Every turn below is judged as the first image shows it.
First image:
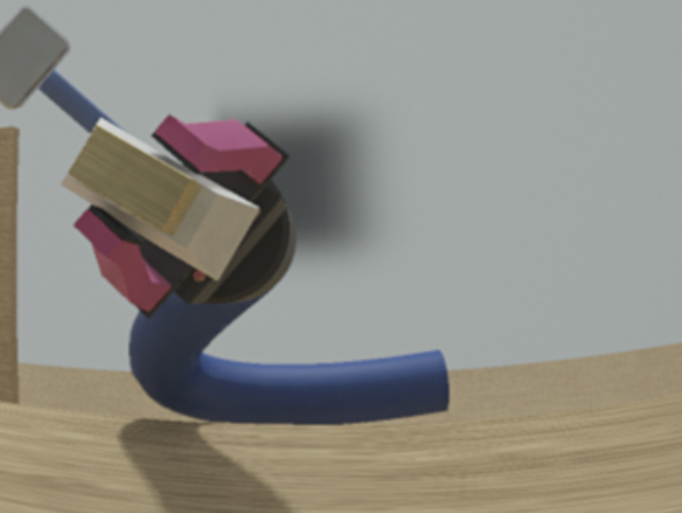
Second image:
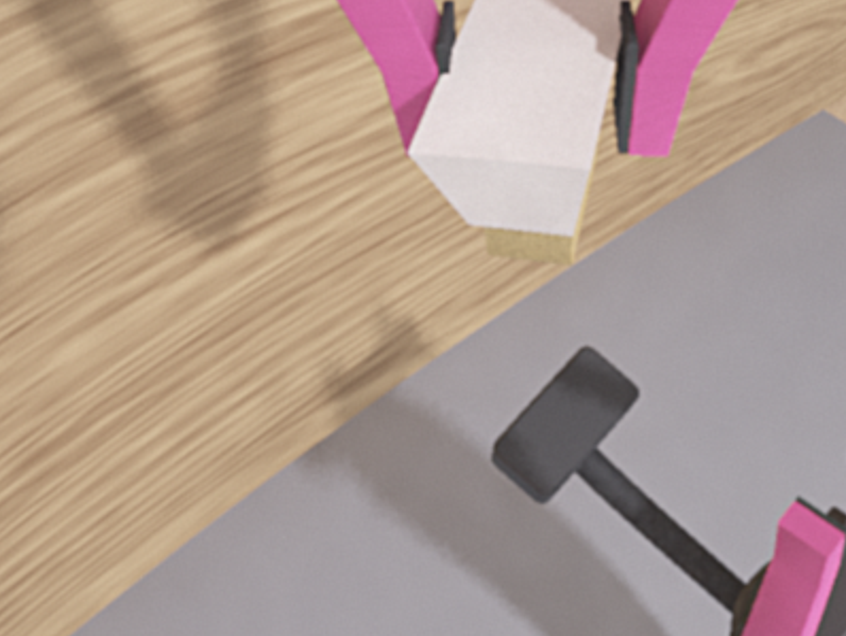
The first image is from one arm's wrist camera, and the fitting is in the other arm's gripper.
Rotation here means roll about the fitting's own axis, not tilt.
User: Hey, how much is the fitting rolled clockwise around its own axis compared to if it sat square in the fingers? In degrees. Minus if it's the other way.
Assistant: -11
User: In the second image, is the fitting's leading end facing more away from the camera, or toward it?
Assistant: away
